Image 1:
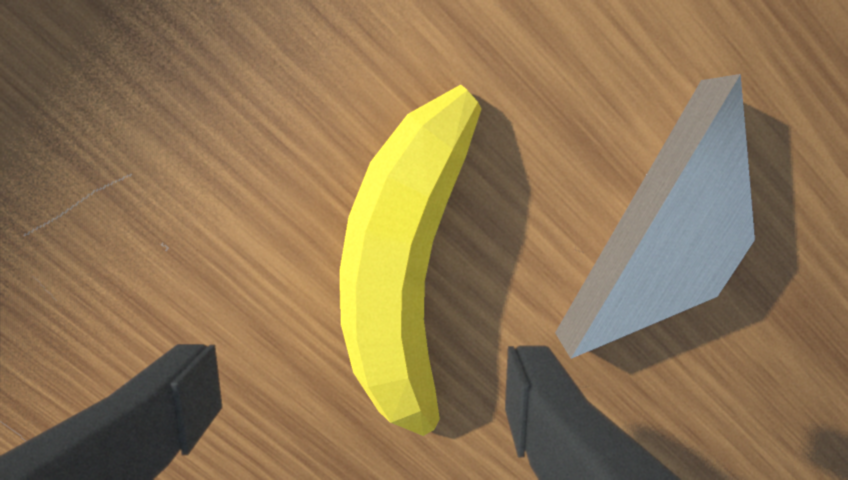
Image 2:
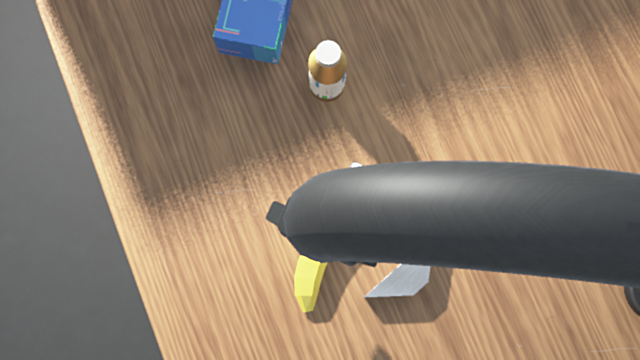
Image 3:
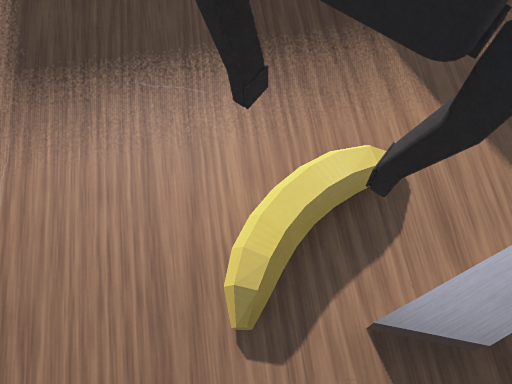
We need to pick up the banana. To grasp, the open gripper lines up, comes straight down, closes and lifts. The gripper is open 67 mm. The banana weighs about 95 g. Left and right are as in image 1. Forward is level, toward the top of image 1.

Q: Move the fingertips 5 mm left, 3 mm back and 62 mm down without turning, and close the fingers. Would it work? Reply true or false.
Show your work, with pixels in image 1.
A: Open fingertips: (280, 294) and (463, 294)
Their height above the table: 41 mm
Way in: clear.
Between the pads: nothing. They close 10 mm short of it.
Answer: false

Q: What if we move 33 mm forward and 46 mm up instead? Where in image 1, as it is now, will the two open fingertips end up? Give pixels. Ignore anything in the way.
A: (26, 334) and (579, 337)

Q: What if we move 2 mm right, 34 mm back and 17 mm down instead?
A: (263, 450) and (497, 452)
